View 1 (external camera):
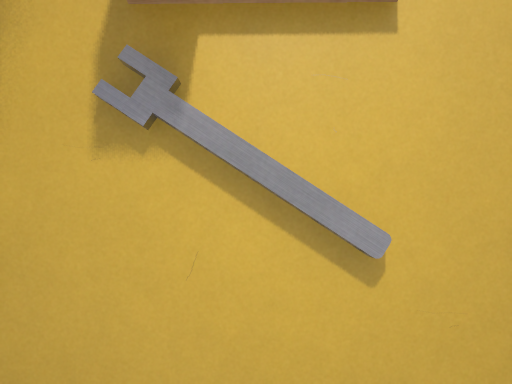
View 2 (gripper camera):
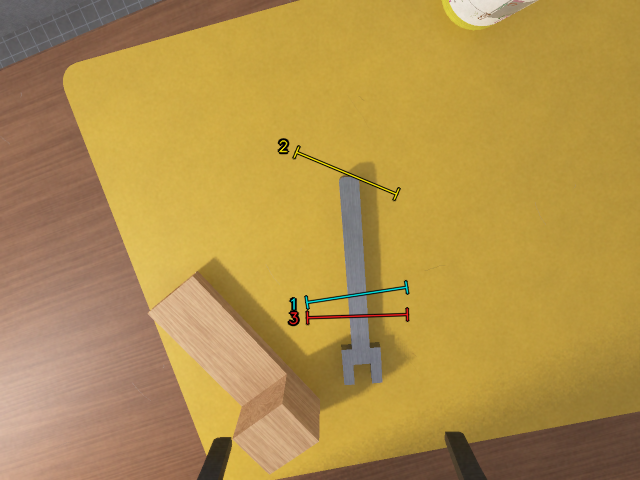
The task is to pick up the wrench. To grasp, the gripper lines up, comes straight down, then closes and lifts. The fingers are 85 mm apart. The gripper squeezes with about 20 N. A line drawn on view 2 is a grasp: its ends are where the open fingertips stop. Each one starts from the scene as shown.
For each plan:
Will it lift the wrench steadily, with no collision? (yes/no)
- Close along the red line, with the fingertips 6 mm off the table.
yes
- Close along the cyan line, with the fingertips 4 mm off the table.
yes
